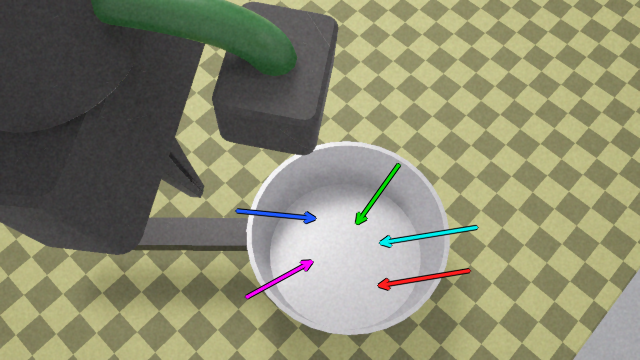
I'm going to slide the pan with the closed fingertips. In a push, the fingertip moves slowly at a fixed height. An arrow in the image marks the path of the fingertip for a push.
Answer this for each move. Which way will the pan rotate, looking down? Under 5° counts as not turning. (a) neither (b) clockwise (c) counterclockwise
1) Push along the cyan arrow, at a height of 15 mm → a
